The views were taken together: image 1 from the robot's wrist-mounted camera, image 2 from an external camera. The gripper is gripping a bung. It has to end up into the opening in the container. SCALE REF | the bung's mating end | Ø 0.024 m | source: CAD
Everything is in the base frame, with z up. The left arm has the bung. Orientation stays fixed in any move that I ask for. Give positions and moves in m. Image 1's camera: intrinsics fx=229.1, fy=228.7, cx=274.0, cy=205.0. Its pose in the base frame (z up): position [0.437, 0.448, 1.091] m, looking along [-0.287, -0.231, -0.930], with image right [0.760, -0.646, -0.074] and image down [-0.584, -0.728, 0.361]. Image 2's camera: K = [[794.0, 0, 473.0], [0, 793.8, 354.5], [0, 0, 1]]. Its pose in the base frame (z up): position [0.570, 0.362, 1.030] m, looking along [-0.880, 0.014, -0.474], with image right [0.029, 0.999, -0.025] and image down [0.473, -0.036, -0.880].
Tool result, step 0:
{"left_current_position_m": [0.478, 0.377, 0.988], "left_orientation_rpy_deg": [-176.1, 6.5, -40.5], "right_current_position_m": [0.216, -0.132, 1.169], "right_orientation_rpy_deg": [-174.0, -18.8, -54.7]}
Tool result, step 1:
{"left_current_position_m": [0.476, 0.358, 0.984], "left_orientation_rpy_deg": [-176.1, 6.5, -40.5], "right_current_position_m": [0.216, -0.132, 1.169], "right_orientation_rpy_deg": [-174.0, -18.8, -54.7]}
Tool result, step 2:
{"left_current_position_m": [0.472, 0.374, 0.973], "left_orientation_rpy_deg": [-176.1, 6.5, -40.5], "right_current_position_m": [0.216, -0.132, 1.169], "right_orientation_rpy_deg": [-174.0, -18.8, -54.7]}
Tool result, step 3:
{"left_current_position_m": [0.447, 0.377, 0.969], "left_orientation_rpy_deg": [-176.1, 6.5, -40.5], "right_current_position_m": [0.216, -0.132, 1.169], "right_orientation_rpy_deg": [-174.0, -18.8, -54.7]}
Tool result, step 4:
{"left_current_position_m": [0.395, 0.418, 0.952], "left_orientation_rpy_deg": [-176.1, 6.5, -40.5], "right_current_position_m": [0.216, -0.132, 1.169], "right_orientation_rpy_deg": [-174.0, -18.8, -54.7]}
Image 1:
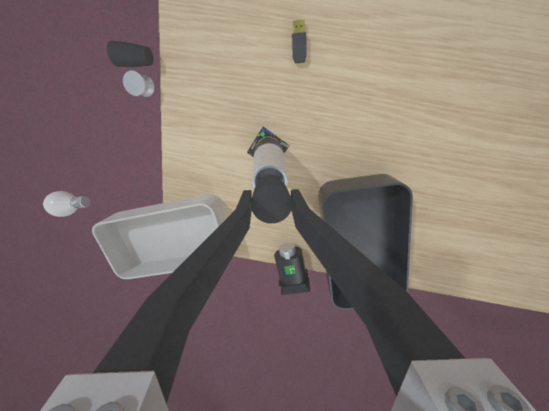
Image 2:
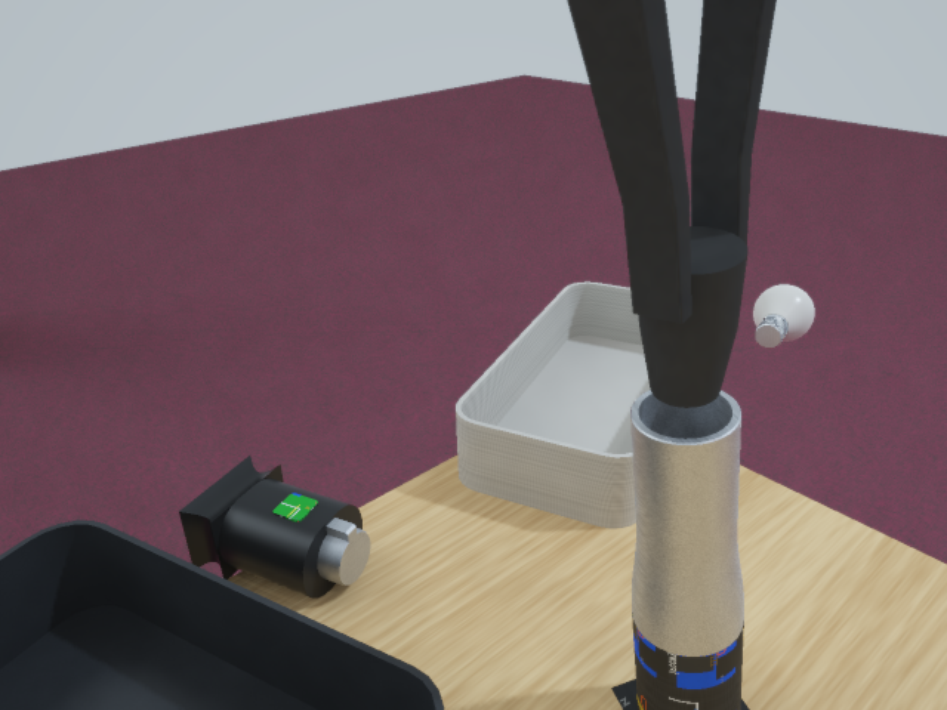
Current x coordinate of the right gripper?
0.216
